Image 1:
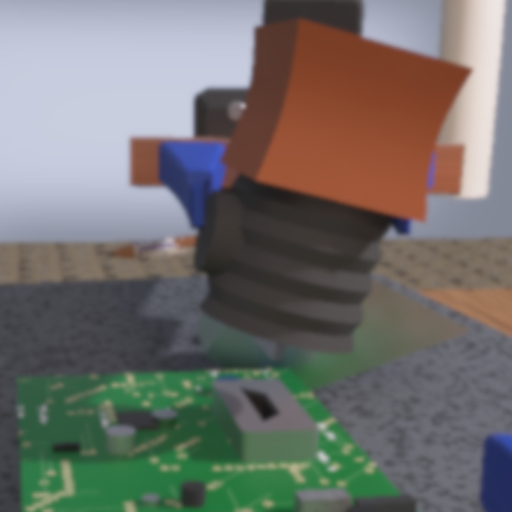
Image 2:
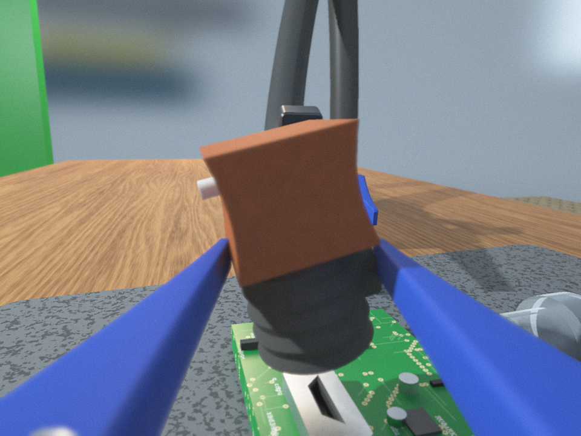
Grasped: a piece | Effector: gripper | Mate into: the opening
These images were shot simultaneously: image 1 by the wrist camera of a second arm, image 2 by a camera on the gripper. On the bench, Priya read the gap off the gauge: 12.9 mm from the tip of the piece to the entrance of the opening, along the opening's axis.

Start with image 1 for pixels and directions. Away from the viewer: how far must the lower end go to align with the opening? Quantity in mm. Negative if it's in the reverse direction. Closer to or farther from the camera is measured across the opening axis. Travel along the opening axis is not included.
3.6

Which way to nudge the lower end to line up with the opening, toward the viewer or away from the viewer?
Away

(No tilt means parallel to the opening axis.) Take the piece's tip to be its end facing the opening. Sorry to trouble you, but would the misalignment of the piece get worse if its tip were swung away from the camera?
No

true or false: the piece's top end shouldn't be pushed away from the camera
true

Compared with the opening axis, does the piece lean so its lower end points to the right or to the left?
Left

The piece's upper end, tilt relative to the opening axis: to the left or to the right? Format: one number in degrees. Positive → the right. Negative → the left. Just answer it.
13

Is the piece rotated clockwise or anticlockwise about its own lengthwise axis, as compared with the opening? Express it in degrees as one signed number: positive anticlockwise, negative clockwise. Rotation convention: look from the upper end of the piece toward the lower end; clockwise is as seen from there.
-1
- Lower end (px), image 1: (269, 351)
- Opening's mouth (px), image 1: (262, 403)
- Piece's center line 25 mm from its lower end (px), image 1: (301, 237)
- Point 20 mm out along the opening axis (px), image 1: (265, 314)
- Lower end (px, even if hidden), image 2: (318, 351)
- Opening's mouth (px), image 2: (322, 398)
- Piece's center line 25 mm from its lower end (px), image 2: (300, 274)
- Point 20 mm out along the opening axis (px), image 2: (323, 334)
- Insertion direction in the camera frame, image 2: [-0.01, 0.98, 0.20]
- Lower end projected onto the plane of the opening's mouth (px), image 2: (317, 390)
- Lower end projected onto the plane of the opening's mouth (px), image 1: (266, 408)
